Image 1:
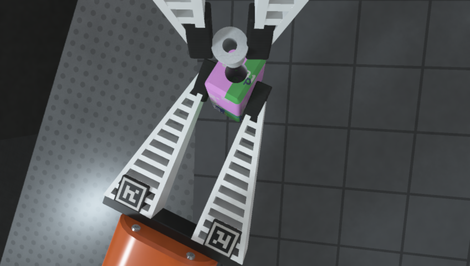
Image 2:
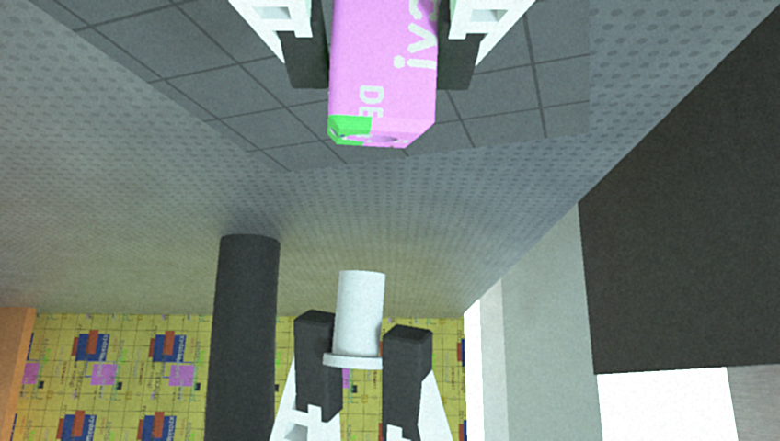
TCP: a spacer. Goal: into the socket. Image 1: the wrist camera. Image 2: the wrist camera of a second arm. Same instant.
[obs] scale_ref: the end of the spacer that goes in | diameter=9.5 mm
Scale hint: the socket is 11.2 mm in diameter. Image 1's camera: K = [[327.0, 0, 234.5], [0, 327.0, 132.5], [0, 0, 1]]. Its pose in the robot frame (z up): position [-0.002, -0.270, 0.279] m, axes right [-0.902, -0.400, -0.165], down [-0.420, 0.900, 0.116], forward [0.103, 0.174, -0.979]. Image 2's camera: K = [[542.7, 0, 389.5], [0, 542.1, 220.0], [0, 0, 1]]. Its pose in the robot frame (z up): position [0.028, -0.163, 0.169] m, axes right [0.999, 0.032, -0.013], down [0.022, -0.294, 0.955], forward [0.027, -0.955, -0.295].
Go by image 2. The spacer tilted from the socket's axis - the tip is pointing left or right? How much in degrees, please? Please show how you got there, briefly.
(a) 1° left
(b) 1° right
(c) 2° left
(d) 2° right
Tip at [362, 273]
10 mm back along its center line: [358, 321]
If it were straight, that would be at [360, 320]
The difference has a component of 2.1 px left
At about 4.83 px/mm, that's 2.1 / 4.83 = 0.4 mm
Its tail end leans asin(0.4 / 10) = 2° that way, so its tip points right
Answer: d
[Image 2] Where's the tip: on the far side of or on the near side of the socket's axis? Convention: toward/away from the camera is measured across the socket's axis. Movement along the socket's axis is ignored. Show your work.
Image 2: tip at [362, 273], socket at [372, 138]
Image 1: tip at [233, 56], socket at [236, 72]
Let g be the gap along the axis, d the offset away from image 2's camera, and s the offset to the right in image 2
s ≈ -0.9 mm
In image 2 it looks 27.9 mm out along the axis: 0.99 g + 0.14 d = 27.9
In image 1 it looks 6.5 mm out along the axis: 0.33 g + 0.82 d + 0.46 s = 6.5
Solving: g = 28.6 mm, d = -3.1 mm
Answer: near side
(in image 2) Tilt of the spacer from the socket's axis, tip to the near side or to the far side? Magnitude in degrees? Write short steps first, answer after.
If it were straight, the spacer would be seen about 96° from end-on
It's seen about 85° from end-on
Its tail end leans 96 - 85 = 11° to the near side, so its tip points to the far side
Answer: far side, 11°
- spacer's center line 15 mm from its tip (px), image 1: [230, 47]
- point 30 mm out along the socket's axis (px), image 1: [234, 46]
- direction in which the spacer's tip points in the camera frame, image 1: [0.07, -0.04, 1.00]
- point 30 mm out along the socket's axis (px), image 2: [366, 278]
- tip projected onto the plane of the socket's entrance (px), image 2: [367, 136]
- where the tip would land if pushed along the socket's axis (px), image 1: [235, 78]
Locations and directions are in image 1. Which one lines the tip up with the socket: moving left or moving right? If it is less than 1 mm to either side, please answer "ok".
ok
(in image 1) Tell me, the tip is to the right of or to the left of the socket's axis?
left
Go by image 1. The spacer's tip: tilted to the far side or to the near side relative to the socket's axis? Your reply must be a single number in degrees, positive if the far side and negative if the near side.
11
